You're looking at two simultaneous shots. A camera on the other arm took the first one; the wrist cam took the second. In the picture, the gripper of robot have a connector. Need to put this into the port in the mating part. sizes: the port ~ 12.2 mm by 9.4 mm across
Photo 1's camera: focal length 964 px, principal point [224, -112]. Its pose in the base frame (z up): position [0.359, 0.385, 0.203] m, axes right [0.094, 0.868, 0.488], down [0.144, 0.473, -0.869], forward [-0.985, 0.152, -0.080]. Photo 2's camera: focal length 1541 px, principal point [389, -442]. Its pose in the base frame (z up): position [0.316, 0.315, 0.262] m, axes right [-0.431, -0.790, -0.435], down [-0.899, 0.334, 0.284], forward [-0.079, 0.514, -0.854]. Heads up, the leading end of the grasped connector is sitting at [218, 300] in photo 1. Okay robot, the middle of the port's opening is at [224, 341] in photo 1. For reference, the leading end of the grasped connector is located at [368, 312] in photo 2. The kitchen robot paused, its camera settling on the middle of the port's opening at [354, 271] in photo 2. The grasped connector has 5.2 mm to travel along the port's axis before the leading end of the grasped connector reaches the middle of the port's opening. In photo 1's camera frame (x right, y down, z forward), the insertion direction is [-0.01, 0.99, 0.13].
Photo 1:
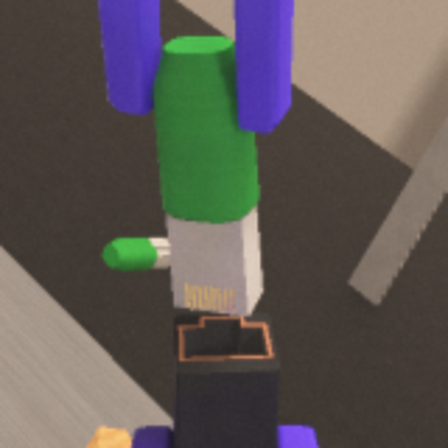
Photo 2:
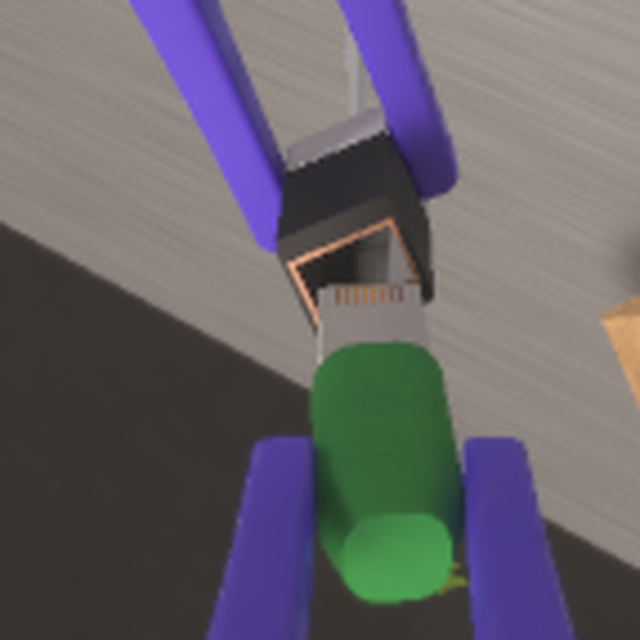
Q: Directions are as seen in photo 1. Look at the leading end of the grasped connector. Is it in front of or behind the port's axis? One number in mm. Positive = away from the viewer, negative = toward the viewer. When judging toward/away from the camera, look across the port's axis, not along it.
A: 2
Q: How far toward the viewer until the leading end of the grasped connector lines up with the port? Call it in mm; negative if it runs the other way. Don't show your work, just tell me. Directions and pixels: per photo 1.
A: 2
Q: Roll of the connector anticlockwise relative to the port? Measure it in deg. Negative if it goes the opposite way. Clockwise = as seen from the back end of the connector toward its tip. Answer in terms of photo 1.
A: -24
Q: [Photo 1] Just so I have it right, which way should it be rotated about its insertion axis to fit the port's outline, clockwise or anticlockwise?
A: Anticlockwise
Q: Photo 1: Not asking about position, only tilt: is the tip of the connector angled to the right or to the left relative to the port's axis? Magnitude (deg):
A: 5 degrees right
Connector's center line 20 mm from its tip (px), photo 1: [208, 172]
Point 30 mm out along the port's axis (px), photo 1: [226, 146]
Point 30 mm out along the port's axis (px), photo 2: [348, 443]
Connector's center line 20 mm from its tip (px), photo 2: [381, 421]
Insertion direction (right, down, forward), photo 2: [0.00, -0.10, 1.00]
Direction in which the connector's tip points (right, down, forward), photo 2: [-0.08, -0.06, 0.99]
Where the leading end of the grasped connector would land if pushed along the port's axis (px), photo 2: [368, 286]
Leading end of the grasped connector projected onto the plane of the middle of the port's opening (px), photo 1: [218, 332]
